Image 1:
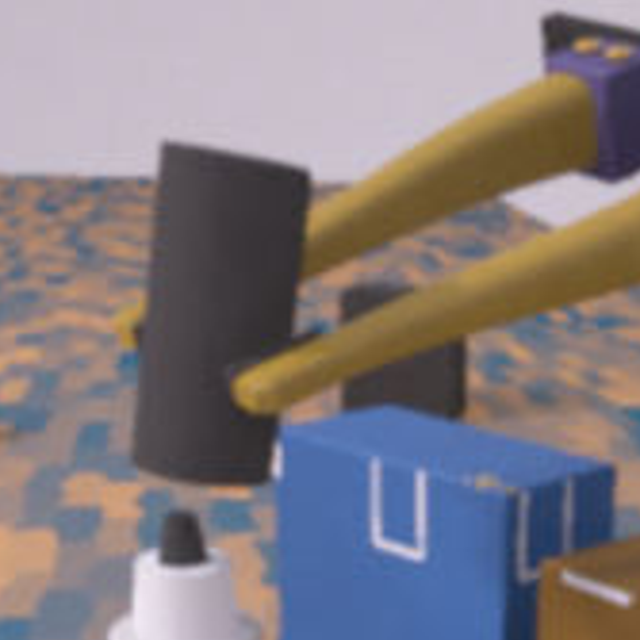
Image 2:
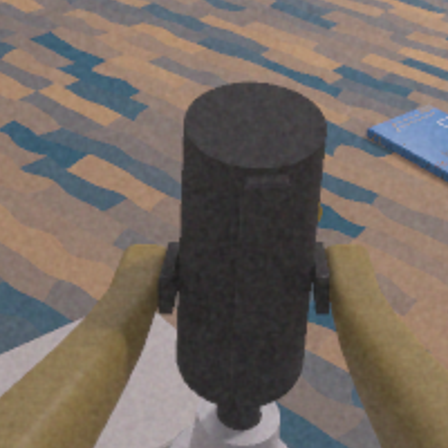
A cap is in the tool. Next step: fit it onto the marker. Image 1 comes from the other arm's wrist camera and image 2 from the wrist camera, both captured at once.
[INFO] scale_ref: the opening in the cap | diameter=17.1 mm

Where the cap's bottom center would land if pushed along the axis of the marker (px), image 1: (204, 513)
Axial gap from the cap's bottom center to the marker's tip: 6.8 mm
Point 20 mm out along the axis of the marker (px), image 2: (259, 274)
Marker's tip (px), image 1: (180, 515)
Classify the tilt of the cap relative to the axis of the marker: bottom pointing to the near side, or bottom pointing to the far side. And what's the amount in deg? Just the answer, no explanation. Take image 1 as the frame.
Near side, 1.2 degrees
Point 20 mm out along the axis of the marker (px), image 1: (172, 383)
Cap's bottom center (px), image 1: (202, 469)
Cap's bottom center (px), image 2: (239, 356)
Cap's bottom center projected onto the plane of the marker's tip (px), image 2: (234, 390)
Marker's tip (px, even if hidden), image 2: (244, 377)
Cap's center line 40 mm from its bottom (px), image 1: (232, 197)
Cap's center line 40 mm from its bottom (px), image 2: (253, 155)
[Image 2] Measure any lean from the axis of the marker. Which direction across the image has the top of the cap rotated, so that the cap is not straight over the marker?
Left
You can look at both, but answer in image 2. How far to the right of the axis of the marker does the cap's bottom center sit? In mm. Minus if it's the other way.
-1.2
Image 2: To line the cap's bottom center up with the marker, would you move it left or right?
Right
